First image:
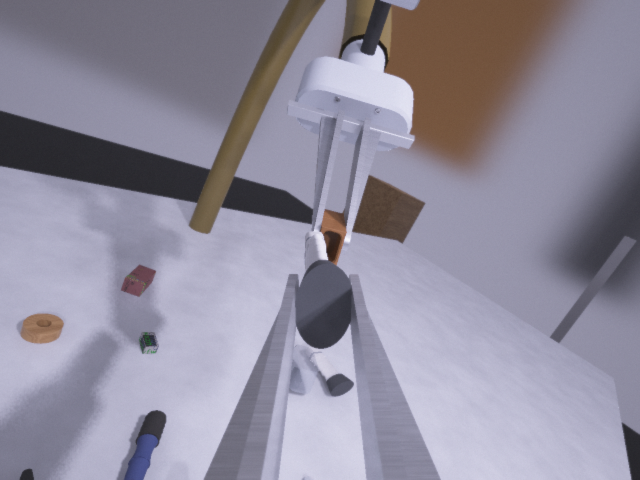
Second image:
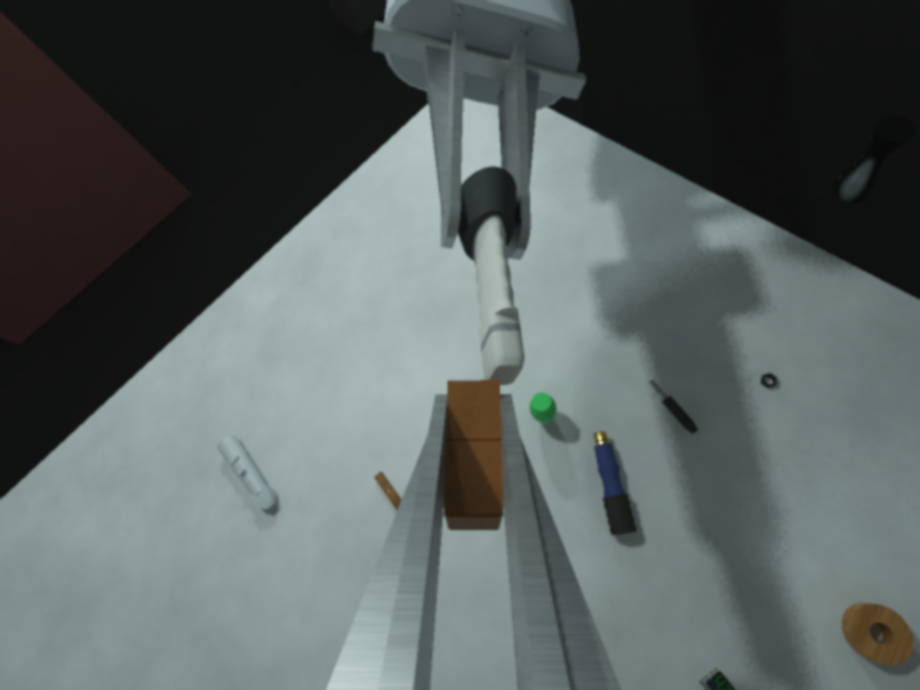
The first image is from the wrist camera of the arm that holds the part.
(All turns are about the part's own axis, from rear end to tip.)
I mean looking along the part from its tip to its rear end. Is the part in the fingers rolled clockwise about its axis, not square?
no
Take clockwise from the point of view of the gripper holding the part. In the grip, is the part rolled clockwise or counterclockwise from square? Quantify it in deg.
4° clockwise
